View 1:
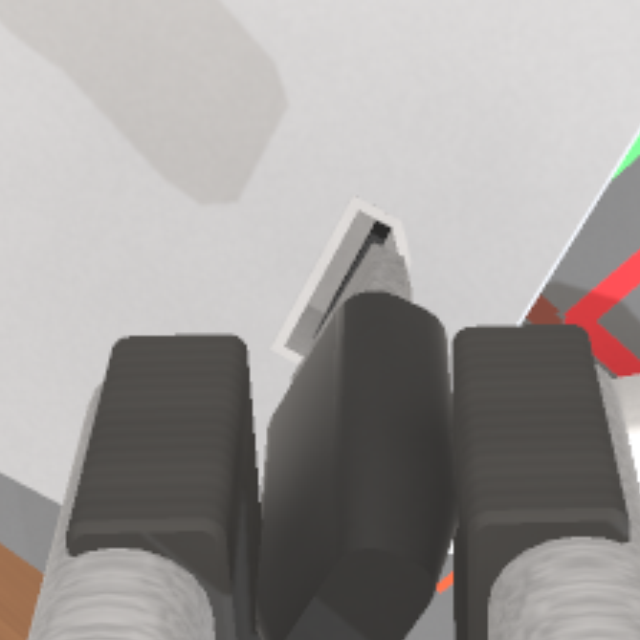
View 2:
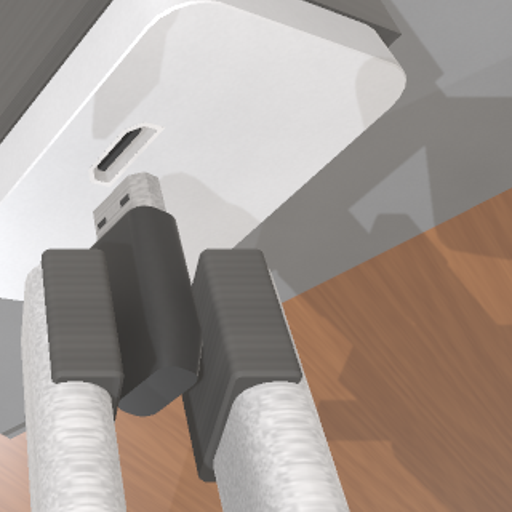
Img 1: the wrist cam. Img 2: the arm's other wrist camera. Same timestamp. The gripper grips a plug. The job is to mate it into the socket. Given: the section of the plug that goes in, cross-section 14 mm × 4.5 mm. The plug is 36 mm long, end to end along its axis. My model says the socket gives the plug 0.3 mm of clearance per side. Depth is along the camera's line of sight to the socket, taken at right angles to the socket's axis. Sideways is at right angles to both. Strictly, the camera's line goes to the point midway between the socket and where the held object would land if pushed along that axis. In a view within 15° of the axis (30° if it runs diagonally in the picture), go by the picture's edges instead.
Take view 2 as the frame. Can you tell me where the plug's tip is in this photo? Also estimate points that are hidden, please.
x=121, y=197
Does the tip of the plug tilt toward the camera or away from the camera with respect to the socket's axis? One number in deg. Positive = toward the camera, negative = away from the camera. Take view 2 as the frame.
-9.6
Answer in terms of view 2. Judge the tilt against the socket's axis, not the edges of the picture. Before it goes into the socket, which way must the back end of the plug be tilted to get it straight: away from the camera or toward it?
The back end must be tilted 9.6° away from the camera.
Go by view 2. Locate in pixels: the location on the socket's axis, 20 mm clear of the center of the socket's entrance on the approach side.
x=159, y=251
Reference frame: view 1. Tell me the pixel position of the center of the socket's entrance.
x=347, y=293
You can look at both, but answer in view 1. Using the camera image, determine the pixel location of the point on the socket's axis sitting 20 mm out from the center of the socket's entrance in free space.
x=294, y=402
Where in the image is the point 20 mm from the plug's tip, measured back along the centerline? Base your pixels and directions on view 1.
x=354, y=470
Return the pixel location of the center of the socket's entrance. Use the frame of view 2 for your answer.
x=121, y=154
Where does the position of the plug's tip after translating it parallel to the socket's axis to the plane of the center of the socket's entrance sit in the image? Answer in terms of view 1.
x=374, y=281
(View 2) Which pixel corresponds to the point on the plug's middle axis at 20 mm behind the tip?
x=139, y=295
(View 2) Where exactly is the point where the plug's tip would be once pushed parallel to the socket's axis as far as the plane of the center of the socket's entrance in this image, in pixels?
x=107, y=160
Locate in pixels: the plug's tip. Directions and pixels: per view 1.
x=356, y=321
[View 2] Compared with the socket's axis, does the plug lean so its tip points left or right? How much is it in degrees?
7.3° right
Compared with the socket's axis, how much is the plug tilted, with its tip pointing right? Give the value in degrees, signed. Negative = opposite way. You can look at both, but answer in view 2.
7.3
